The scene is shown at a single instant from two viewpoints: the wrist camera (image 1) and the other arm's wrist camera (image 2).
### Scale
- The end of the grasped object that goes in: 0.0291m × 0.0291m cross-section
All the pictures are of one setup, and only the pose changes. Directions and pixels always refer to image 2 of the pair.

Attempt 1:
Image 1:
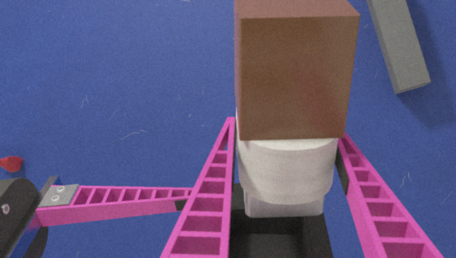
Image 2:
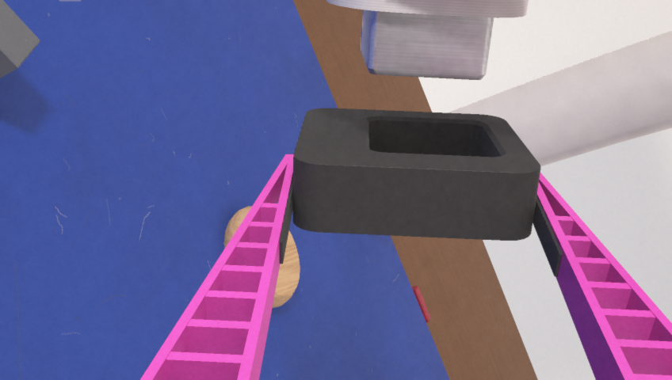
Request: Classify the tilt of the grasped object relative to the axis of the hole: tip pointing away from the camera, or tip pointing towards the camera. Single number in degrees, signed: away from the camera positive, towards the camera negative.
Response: 0.5
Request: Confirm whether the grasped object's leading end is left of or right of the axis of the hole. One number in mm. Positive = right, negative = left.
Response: -4.6
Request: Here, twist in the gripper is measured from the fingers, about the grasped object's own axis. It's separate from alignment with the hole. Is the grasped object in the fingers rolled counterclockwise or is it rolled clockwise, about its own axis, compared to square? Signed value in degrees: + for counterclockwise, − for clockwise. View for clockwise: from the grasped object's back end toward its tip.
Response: 3.8
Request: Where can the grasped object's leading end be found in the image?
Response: (418, 66)
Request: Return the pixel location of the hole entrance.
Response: (430, 134)
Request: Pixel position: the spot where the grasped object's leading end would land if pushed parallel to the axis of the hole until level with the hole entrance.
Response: (413, 129)

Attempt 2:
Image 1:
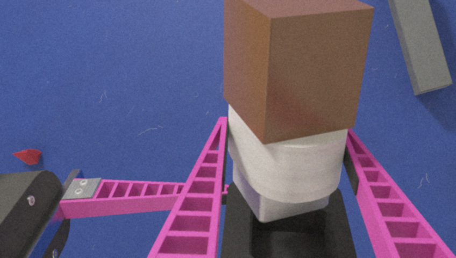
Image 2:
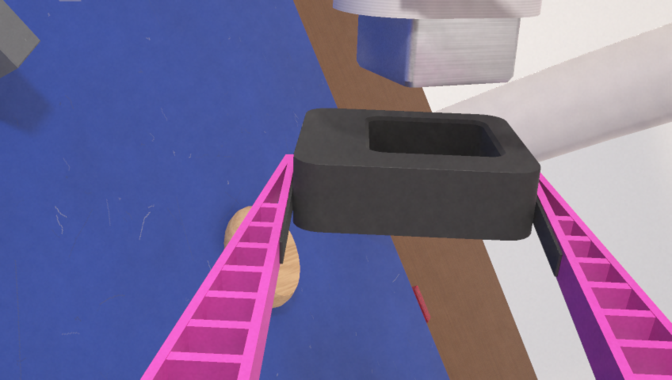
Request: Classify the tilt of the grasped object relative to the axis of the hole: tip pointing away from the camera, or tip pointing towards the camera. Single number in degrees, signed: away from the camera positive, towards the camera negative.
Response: -0.3
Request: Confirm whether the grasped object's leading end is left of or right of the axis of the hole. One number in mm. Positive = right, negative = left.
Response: -1.1
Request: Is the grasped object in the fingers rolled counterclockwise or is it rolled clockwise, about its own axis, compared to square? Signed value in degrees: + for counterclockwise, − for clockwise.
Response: 22.6
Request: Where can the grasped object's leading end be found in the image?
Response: (431, 73)
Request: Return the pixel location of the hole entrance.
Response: (430, 134)
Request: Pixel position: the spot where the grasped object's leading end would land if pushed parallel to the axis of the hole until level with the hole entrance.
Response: (425, 141)

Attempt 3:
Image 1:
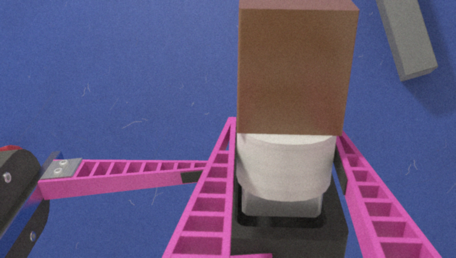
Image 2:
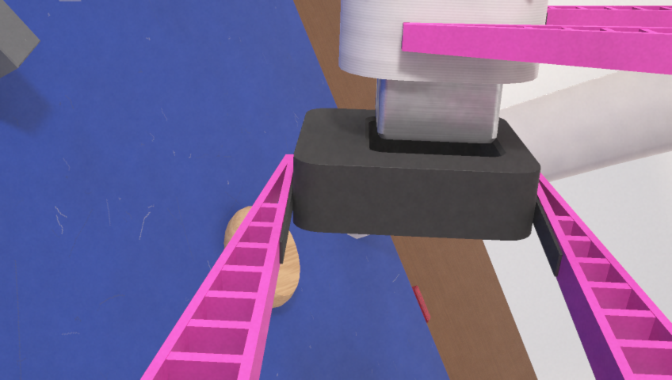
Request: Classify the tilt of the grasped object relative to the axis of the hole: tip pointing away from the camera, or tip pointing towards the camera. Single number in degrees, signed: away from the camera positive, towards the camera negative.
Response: 0.0
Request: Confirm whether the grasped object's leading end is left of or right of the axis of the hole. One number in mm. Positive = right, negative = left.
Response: 0.0
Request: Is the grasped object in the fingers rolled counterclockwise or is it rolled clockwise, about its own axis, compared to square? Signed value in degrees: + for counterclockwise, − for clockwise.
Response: 0.0
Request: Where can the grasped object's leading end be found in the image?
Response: (431, 126)
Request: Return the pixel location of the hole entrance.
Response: (430, 134)
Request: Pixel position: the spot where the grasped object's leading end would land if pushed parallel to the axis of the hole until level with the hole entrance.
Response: (430, 134)

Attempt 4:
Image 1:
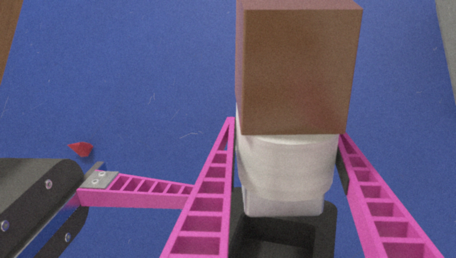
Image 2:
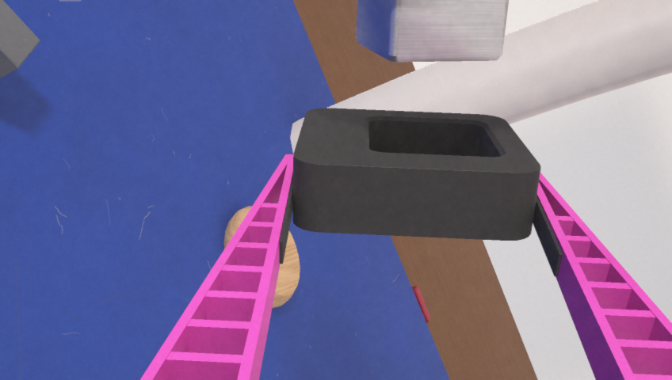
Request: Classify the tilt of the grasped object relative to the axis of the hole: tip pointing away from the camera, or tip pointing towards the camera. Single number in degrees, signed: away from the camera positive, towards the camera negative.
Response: 0.0
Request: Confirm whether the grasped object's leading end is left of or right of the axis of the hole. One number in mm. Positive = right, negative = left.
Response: -3.1
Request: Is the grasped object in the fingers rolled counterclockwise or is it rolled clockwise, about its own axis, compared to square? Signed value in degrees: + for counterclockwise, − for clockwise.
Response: 4.5
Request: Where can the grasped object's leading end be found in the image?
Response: (425, 51)
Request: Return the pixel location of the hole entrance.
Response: (430, 134)
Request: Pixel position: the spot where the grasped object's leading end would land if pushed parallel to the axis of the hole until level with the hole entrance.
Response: (418, 133)

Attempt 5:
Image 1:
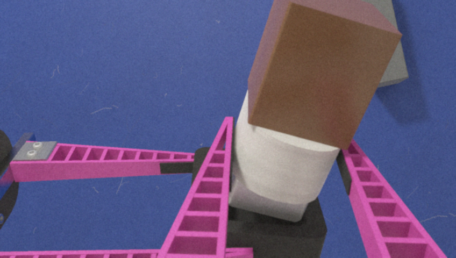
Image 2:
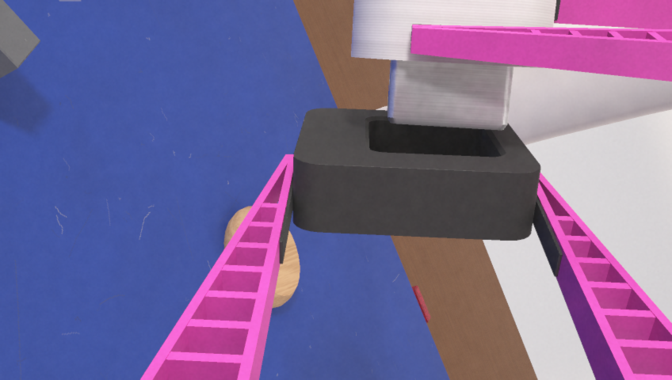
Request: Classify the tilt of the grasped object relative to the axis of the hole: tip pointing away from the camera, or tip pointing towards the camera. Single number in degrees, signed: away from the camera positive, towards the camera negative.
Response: -9.2
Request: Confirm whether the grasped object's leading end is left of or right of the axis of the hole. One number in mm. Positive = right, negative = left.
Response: 2.8
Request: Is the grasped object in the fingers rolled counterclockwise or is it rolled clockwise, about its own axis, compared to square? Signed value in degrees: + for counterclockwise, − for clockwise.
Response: -0.1
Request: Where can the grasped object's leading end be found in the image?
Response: (442, 121)
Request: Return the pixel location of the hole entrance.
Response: (430, 134)
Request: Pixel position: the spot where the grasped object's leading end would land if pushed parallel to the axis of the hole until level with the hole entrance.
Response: (441, 135)

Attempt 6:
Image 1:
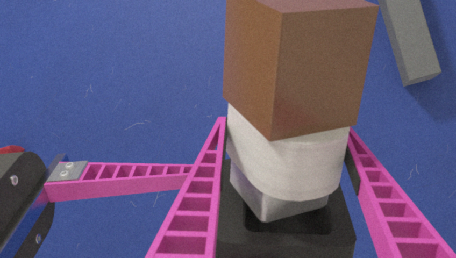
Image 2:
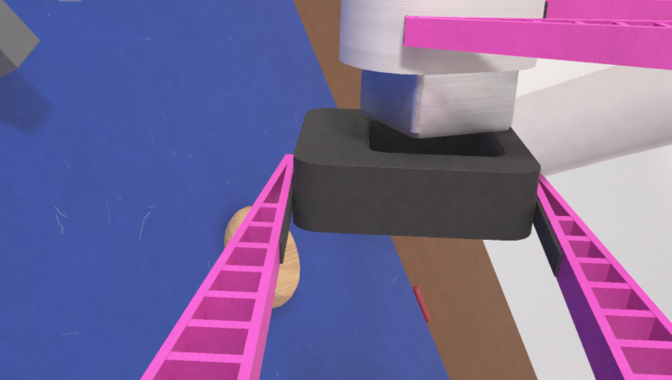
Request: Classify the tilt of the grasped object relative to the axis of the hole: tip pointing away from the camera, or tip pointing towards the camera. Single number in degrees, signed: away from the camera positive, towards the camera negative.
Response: -1.3
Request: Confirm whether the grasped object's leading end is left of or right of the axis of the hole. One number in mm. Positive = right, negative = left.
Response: 0.3
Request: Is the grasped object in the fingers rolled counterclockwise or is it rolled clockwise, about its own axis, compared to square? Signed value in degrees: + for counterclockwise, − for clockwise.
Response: 26.4
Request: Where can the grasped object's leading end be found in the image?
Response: (433, 120)
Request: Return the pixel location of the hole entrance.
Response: (430, 134)
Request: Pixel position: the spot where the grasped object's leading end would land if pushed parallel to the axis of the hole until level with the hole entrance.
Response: (431, 139)
